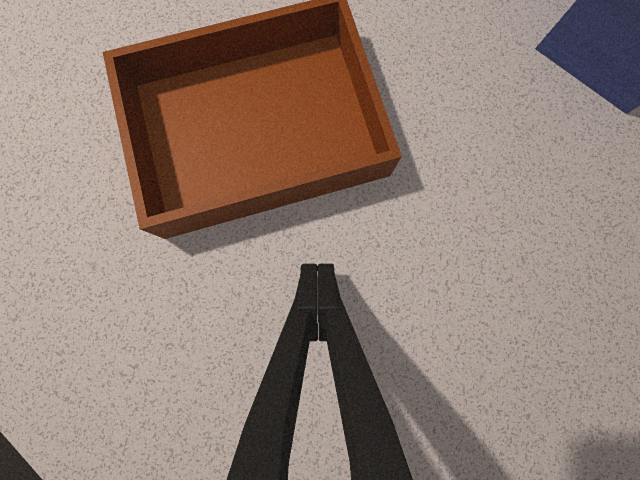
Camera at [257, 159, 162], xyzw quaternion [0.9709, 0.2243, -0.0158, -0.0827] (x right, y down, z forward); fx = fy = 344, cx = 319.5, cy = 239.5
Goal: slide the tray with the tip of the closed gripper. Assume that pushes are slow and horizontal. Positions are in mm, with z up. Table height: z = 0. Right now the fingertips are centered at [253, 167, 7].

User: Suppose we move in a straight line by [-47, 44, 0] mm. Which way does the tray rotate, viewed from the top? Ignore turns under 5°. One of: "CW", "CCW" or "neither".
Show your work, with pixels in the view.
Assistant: The push goes from [317, 278] to [269, 151].
In the view, it goes mostly up.
The center of mass is at [255, 121].
The push's line passes through the center of mass.
Pushing up, through the center of mass, slides it with almost no turn.
Answer: neither

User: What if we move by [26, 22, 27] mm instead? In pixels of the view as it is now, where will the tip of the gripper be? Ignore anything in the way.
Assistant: [406, 252]

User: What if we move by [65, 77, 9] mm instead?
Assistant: [526, 185]

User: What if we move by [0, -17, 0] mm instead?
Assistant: [300, 313]
